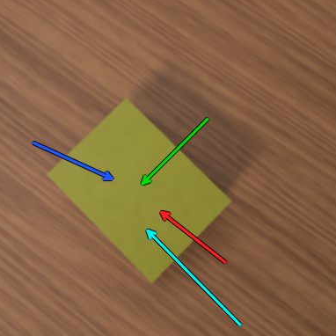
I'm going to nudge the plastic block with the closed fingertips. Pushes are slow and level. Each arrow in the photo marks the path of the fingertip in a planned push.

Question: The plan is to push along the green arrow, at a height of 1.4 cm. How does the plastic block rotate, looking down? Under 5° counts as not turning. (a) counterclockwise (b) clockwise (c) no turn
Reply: c
